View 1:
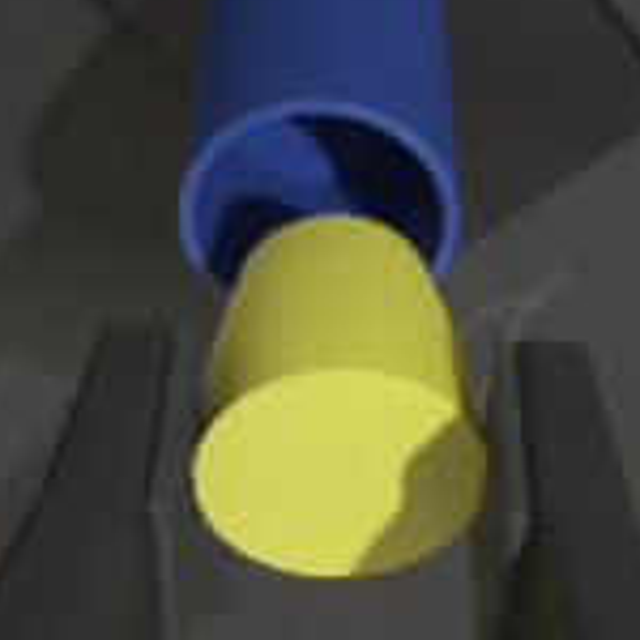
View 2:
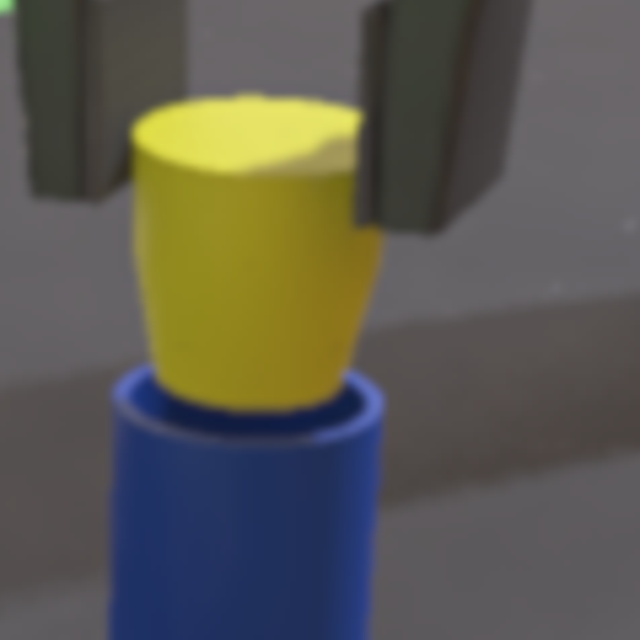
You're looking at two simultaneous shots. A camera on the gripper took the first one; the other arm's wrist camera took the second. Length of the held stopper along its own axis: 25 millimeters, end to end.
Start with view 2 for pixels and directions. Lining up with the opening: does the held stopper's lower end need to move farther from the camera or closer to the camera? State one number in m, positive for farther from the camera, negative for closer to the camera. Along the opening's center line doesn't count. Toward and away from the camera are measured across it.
0.0050
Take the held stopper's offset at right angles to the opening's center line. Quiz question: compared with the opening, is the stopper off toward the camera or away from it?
Toward it
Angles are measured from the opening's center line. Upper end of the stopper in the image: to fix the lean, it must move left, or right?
left
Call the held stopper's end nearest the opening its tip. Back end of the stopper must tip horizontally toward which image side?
Left
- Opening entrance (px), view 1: [318, 224]
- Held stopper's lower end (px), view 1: [334, 294]
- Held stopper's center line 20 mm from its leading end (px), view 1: [339, 440]
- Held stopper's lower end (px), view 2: [247, 374]
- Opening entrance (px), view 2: [247, 397]
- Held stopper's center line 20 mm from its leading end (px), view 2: [262, 183]
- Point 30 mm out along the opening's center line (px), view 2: [259, 112]
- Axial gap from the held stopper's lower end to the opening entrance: 0.0044 m
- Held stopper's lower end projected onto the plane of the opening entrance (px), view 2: [246, 415]
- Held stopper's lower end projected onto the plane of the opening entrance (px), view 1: [334, 266]
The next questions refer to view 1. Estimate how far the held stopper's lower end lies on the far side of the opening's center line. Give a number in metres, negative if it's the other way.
0.0048
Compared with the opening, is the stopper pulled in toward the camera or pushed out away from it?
Pushed out
